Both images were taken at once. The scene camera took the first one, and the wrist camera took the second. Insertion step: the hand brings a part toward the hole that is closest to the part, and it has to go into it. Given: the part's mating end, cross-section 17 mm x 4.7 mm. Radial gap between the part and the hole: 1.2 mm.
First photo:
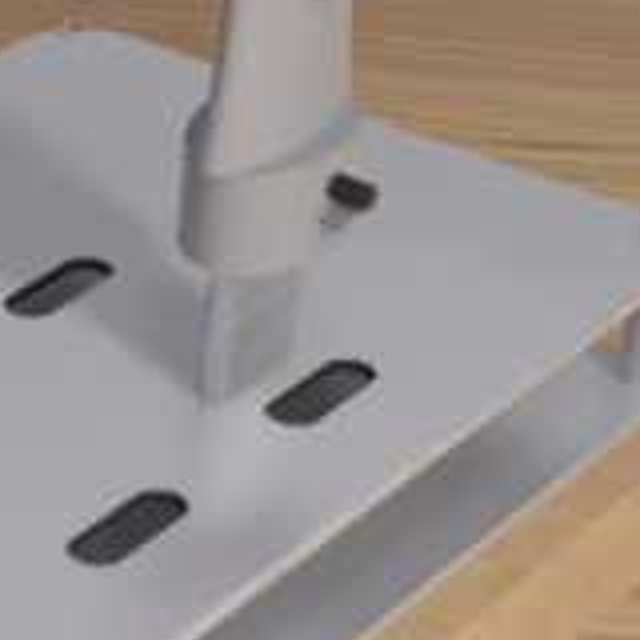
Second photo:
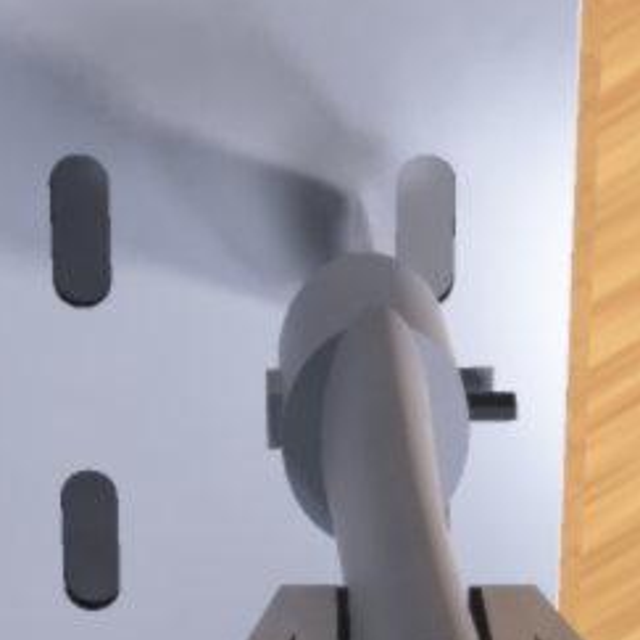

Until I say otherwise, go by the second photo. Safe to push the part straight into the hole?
No. Tilt the part's tail end 4.5 deg toward the viewer, pivoting on its tip. Shift the part 0.0096 m to the right and 0.0021 m toward the viewer. Then push it straight in.
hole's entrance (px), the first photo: x=321, y=392
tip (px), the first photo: x=245, y=372
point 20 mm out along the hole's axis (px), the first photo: x=340, y=249
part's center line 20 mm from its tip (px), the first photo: x=260, y=237
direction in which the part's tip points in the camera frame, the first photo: [0.03, 0.73, 0.69]
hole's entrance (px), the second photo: x=425, y=232
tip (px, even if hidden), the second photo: x=348, y=261
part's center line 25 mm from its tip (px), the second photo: x=366, y=376
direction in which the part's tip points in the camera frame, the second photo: [-0.05, -0.27, 0.96]
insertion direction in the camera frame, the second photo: [0.00, -0.20, 0.98]
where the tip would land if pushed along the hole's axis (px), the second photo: x=347, y=259
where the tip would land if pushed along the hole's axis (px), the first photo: x=244, y=378

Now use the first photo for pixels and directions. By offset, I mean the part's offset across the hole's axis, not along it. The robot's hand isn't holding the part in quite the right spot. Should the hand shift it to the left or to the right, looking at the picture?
It should shift it to the right.
